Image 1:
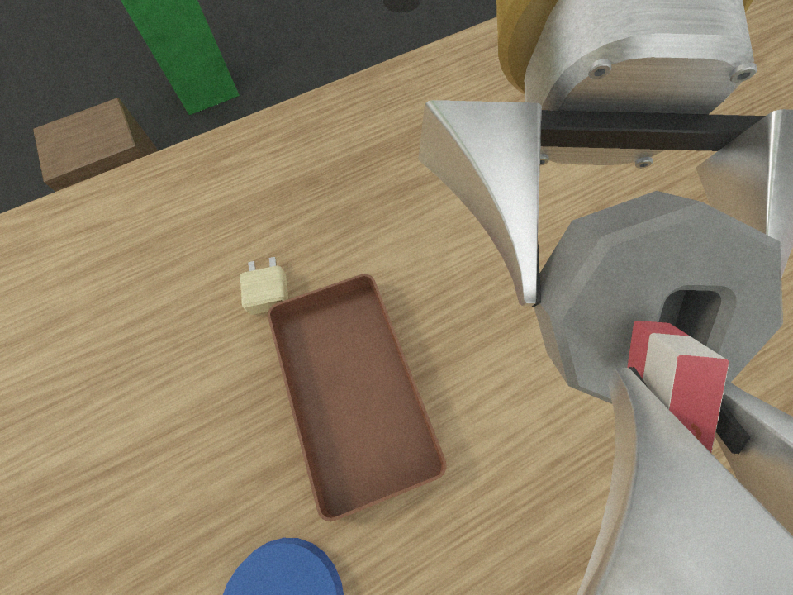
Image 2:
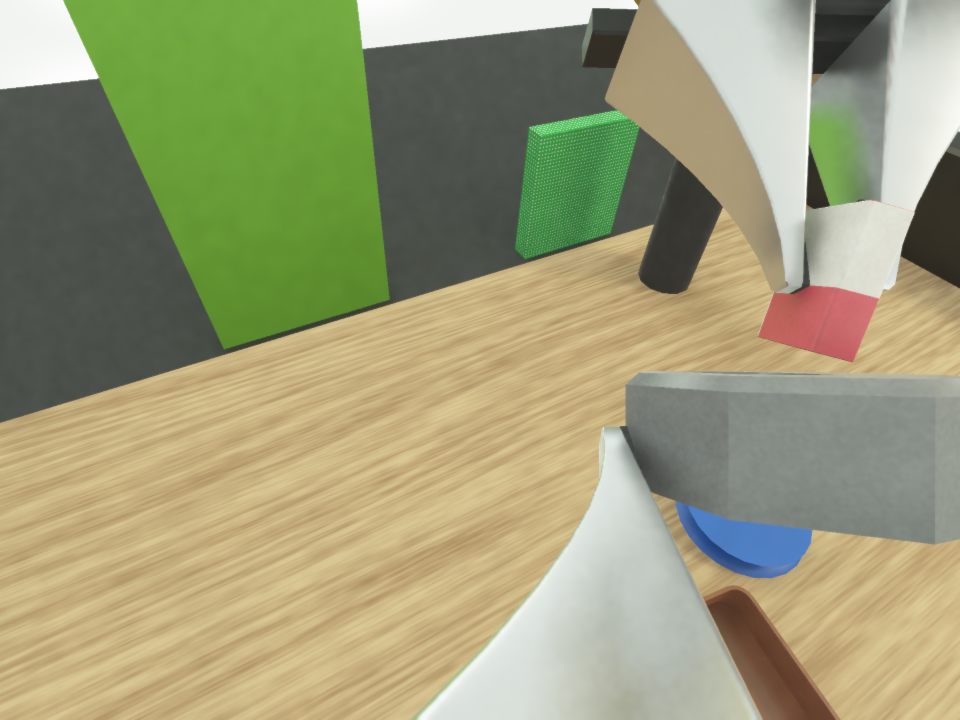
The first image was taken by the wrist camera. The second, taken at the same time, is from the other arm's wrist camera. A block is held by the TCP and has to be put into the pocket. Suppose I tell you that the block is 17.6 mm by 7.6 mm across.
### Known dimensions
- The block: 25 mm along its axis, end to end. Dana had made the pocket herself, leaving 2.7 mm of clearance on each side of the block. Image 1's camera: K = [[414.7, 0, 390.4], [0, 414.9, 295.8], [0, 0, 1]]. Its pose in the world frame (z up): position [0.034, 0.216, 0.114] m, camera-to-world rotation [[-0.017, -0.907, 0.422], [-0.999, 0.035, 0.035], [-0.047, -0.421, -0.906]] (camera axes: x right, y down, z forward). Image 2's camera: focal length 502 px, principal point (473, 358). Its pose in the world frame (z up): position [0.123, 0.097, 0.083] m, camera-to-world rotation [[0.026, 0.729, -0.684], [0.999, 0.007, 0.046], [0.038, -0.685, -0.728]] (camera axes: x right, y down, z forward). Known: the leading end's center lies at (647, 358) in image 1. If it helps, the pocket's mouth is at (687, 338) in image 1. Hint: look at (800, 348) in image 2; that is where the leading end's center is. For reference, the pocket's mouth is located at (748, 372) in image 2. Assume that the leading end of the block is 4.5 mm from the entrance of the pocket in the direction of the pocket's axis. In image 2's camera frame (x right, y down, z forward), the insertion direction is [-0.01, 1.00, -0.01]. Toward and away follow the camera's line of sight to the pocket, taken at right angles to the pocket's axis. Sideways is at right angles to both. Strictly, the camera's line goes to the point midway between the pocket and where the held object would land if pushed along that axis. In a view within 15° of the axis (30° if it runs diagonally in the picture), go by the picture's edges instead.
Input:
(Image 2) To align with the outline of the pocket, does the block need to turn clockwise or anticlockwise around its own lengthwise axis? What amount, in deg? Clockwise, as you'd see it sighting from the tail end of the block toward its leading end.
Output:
1° clockwise
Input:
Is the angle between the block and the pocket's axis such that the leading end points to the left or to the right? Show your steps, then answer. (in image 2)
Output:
Leading end at (800, 348)
20 mm back along its center line: (843, 239)
If it were straight, that would be at (801, 239)
The difference has a component of 41.7 px to the right
At about 6.82 px/mm, that's 41.7 / 6.82 = 6.1 mm
Its tail end leans asin(6.1 / 20) = 18° that way, so its leading end points to the left
Final answer: Left
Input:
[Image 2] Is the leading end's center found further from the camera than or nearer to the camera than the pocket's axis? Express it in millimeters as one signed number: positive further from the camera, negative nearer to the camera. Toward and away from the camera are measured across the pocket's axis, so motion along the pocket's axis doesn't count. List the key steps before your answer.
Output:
Image 2: leading end at (800, 348), pocket at (748, 372)
Image 1: leading end at (647, 358), pocket at (687, 338)
Let g be the gap along the axis, d the offset away from image 2's camera, and s the offset to the right in image 2
s ≈ 8.1 mm
In image 2 it looks 4.6 mm out along the axis: 1.0 g + 0.02 d = 4.6
In image 1 it looks 8.7 mm across the axis (down is positive): 1.0 d + 0.05 s = 8.7
Solving: g = 4.4 mm, d = 8.3 mm
Final answer: 8.3
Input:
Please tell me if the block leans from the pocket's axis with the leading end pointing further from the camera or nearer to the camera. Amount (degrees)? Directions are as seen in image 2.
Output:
3° further
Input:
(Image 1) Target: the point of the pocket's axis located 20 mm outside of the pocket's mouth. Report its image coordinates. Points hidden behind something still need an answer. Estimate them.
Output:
(754, 388)
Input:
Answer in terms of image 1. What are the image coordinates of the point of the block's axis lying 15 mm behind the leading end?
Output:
(672, 383)
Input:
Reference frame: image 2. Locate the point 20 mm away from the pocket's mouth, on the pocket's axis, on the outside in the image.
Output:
(748, 259)
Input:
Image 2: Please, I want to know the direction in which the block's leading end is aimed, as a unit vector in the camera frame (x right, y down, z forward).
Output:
[-0.25, 0.95, 0.19]
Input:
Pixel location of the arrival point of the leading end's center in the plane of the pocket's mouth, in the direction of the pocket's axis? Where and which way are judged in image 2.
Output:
(800, 373)
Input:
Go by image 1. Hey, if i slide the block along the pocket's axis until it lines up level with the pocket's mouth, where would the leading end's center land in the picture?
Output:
(636, 349)
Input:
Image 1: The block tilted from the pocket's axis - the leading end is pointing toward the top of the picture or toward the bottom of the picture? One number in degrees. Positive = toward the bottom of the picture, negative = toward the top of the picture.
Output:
0
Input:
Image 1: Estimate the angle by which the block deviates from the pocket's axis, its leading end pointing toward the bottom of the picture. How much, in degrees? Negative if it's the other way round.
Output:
0
